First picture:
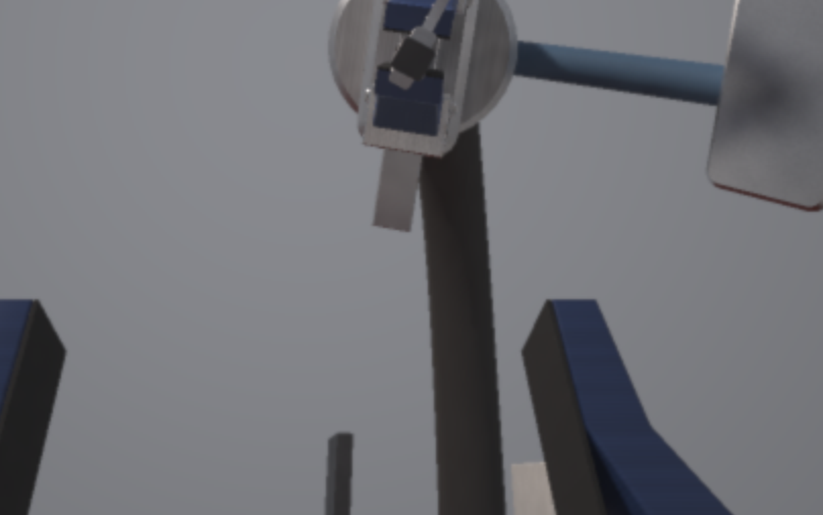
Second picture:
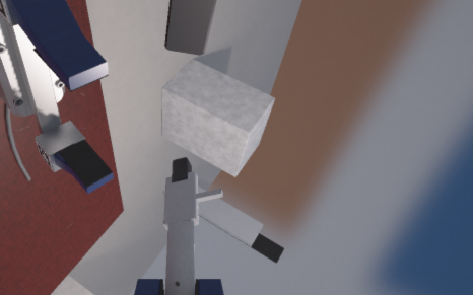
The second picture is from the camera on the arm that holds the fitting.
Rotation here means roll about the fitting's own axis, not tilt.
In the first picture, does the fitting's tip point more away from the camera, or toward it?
Toward
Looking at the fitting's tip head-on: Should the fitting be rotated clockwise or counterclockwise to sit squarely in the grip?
Counterclockwise
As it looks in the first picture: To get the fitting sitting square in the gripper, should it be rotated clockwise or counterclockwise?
Counterclockwise
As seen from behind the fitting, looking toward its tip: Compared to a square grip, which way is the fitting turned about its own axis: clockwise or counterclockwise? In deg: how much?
20 degrees counterclockwise
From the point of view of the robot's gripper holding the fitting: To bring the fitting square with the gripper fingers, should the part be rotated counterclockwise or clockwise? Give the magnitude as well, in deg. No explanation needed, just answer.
20 degrees clockwise
